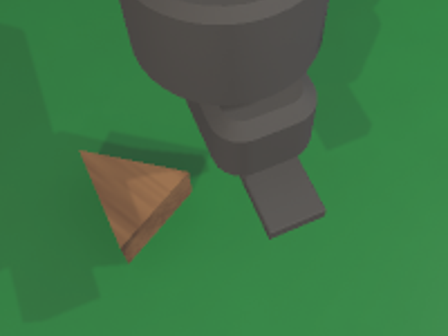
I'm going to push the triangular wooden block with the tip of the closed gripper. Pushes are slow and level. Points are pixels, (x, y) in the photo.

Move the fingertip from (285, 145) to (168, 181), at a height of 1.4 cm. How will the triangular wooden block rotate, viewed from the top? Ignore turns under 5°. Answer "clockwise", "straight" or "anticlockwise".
straight
